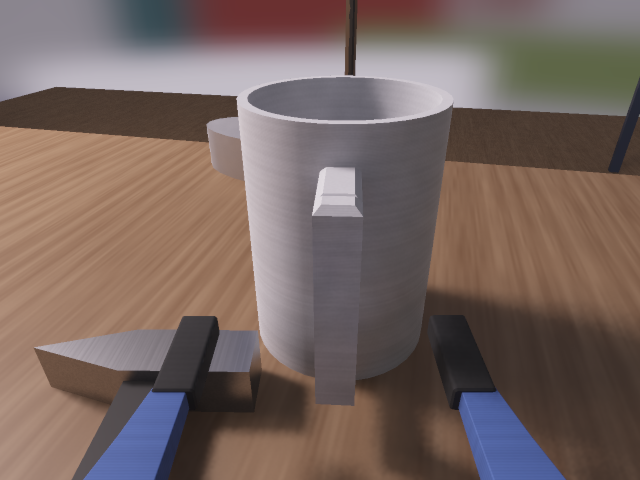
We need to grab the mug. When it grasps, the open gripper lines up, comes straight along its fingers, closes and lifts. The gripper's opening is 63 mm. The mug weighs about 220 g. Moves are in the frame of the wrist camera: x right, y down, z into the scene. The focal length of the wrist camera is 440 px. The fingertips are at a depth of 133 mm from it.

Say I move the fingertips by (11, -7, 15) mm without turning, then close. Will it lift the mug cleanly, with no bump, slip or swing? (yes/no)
yes
